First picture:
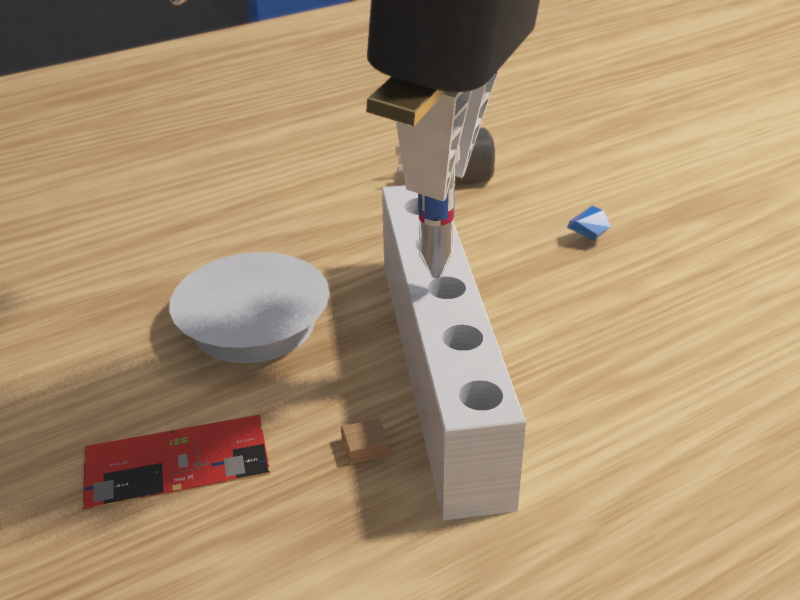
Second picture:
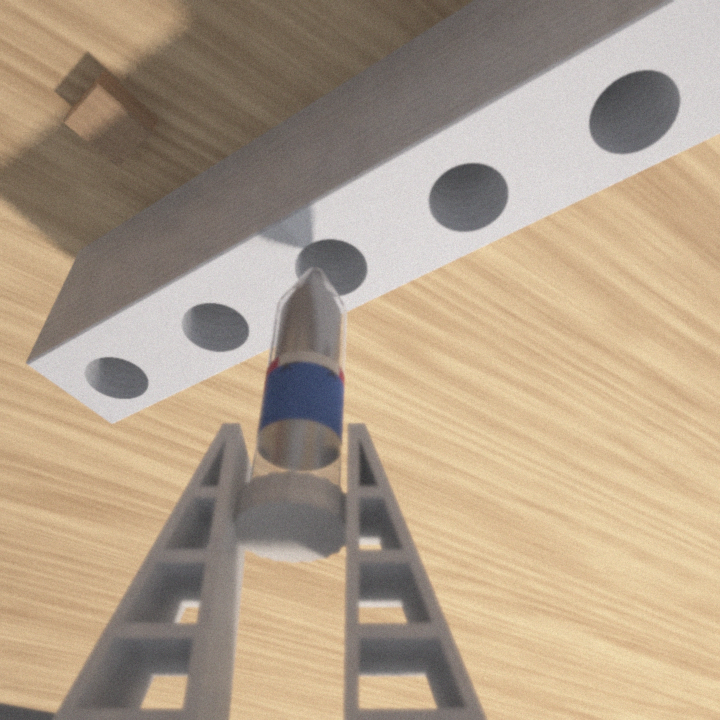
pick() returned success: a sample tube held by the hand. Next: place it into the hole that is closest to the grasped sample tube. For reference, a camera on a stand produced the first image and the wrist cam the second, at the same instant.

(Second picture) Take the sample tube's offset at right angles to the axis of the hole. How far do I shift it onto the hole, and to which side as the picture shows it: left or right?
3.7 mm to the right

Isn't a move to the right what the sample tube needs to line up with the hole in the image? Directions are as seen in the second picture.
Yes

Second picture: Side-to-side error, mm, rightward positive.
-3.7 mm

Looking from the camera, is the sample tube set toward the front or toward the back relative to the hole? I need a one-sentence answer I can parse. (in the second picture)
It is set toward the front.

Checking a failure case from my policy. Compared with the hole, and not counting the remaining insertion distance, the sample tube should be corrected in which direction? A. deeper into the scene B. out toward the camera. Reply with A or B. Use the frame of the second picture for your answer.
A

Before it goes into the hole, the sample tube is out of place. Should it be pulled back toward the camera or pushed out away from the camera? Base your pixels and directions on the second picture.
Pushed out
